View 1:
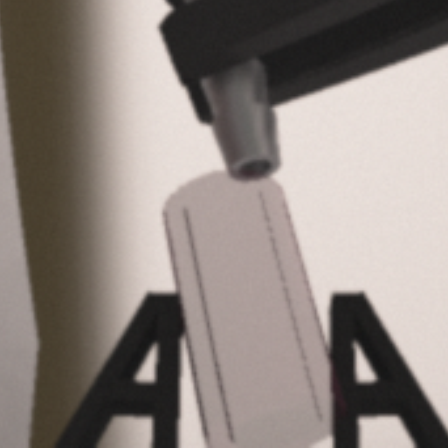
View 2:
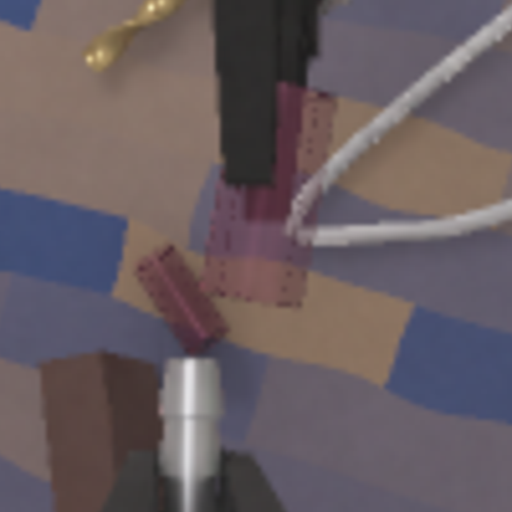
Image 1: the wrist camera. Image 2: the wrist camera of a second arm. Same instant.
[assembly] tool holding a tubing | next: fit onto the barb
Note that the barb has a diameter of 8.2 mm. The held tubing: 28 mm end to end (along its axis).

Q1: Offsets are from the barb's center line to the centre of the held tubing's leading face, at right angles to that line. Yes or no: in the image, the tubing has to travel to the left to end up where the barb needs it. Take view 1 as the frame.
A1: No

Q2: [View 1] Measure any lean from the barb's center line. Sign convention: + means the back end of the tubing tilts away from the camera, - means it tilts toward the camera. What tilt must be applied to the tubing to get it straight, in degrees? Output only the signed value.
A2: +9.7

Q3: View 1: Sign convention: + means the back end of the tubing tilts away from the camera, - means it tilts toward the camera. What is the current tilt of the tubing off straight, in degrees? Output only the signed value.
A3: -9.7

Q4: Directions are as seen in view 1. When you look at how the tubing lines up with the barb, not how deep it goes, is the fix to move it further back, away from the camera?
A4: Yes

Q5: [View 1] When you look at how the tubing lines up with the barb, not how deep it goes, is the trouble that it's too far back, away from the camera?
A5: No
